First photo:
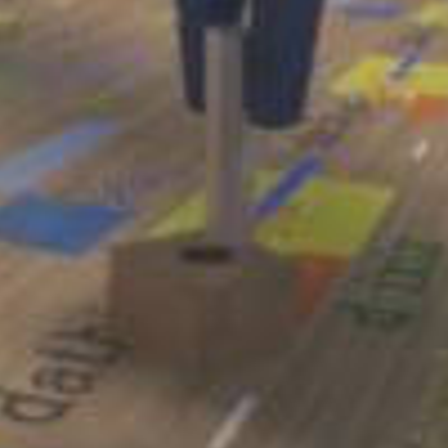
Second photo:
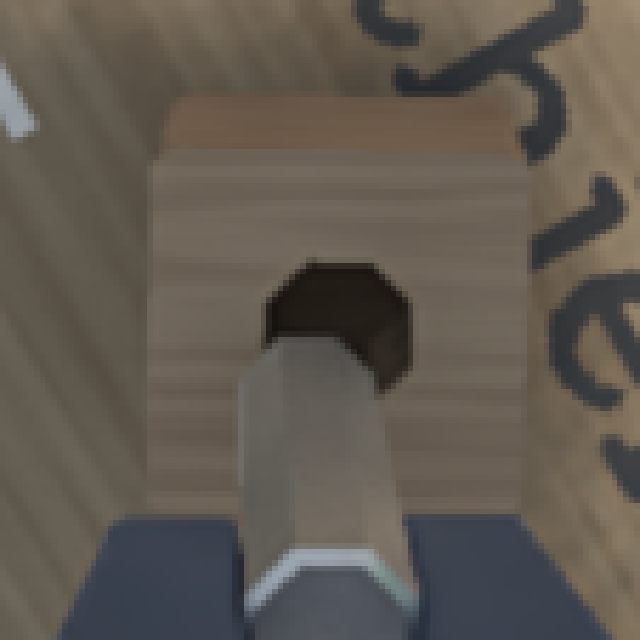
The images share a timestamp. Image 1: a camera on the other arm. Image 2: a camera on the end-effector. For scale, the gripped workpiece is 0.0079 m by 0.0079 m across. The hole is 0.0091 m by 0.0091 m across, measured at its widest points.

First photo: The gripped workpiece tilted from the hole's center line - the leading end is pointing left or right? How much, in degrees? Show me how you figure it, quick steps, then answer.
Leading end at [229, 243]
30 mm back along its center line: [232, 58]
If it were straight, that would be at [243, 59]
The difference has a component of 11.1 px left
At about 6.45 px/mm, that's 11.1 / 6.45 = 1.7 mm
Its tail end leans asin(1.7 / 30) = 3° that way, so its leading end points right
Final answer: Right, 3 degrees

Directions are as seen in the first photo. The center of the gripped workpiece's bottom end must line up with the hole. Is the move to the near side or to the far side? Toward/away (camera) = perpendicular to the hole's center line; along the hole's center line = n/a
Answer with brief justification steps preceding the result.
The first photo: leading end at [229, 243], hole at [205, 255]
The second photo: leading end at [305, 399], hole at [337, 336]
Let g be the gap along the axis, d the offset away from the first photo's camera, and s the offset to the right in the first photo
s ≈ 3.6 mm
In the first photo it looks 2.2 mm out along the axis: 0.95 g + 0.32 d = 2.2
In the second photo it looks -1.9 mm across the axis (right is positive): 0.7 d - 0.71 s = -1.9
Solving: g = 2.0 mm, d = 0.9 mm
Final answer: Near side

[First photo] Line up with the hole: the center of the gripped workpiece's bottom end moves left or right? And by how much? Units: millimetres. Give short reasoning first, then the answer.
Leading end at [229, 243], hole at [205, 255]
Gap along the axis ≈ 2.0 mm
Pushed straight in, it lands at [228, 255]
Its miss has a component of 22.7 px right
Scale that way ≈ 6.24 px/mm
Offset = 22.7 / 6.24 = 3.6 mm
Final answer: Left, 3.6 mm

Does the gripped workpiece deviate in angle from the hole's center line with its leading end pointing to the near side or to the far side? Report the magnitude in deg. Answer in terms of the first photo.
0 degrees
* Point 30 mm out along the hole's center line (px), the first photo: [218, 71]
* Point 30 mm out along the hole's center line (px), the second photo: [337, 534]
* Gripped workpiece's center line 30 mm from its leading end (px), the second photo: [326, 596]
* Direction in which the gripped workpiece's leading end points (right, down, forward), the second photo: [-0.08, -0.10, 0.99]
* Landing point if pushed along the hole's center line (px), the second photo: [306, 388]
